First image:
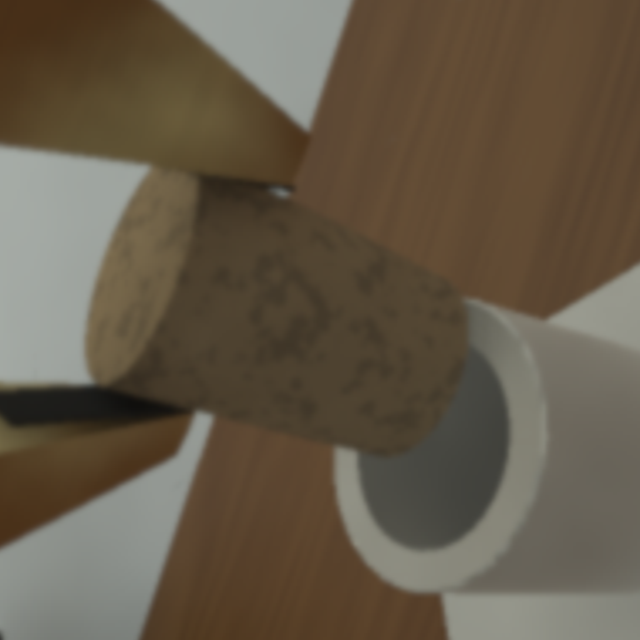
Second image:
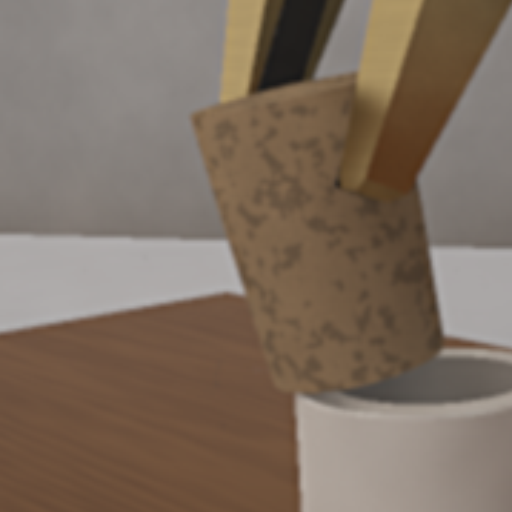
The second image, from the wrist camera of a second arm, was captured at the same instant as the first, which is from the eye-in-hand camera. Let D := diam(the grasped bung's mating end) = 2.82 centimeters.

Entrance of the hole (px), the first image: (428, 443)
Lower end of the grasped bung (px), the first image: (405, 365)
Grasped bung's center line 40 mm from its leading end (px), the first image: (140, 266)
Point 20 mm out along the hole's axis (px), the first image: (311, 425)
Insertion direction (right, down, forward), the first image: [0.83, 0.18, 0.53]
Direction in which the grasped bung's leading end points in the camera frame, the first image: [0.86, 0.31, 0.40]
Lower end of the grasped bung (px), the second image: (359, 361)
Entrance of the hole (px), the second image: (432, 378)
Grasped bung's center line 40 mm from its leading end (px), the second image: (294, 94)
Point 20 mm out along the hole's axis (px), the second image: (427, 243)
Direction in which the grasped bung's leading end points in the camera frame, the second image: [0.22, 0.95, 0.23]
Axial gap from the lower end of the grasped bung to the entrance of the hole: 3 mm
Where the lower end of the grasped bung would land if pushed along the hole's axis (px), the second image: (360, 378)
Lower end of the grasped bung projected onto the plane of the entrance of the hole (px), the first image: (419, 368)
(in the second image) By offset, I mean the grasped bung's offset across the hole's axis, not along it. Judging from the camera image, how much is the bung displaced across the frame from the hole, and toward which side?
11 mm toward the left
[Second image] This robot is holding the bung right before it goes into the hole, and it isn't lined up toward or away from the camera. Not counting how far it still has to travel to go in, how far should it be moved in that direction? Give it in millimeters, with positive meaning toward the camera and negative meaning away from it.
+2 mm
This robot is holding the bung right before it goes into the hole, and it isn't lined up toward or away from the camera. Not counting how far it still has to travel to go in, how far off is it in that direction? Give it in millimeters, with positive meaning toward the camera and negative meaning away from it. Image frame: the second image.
-2 mm
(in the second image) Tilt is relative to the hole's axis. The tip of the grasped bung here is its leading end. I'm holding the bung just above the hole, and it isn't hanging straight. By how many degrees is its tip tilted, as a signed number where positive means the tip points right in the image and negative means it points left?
10°
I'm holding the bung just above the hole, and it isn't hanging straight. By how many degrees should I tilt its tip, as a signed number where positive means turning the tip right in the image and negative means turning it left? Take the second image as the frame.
-10°
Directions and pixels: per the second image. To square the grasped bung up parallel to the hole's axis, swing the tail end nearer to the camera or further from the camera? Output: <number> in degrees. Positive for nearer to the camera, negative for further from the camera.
-2
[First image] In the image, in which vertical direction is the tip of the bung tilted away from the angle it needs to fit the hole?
Down
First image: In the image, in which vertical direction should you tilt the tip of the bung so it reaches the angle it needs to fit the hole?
Up
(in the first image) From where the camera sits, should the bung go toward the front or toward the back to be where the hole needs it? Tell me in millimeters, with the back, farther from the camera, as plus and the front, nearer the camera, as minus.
-5 mm
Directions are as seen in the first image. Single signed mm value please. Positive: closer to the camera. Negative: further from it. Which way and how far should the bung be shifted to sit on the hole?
5
